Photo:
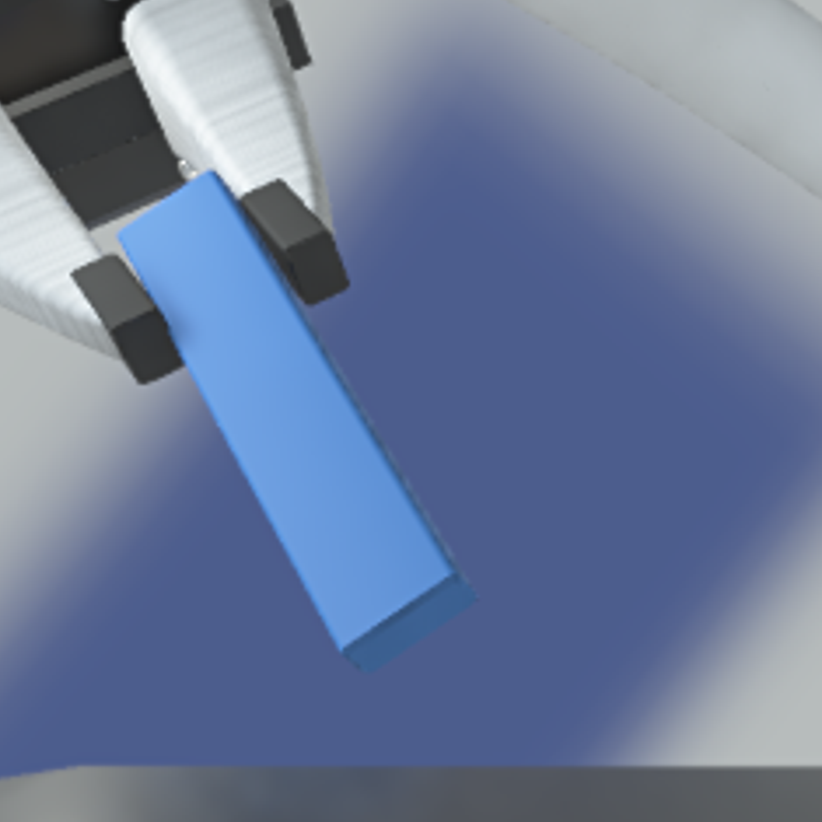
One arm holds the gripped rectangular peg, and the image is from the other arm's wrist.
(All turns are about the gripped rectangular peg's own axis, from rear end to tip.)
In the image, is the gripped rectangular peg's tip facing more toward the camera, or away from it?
toward

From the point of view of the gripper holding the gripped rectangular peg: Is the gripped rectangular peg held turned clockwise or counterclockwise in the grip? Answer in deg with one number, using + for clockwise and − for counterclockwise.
+16

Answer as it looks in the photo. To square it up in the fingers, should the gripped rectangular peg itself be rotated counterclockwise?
no

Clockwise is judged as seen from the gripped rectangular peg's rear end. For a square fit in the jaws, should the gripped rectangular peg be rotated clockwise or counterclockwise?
counterclockwise
